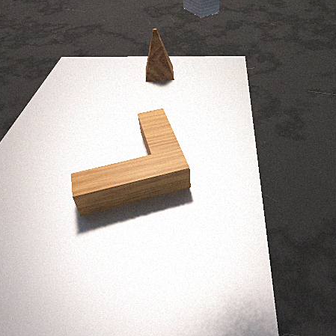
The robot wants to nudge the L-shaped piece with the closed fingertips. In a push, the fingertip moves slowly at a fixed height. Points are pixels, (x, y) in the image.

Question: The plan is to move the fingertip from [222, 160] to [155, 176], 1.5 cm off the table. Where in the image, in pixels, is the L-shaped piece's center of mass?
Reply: [143, 162]

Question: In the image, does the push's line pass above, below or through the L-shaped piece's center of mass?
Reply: Below it

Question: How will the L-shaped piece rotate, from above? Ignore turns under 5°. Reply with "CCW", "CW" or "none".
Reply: CW
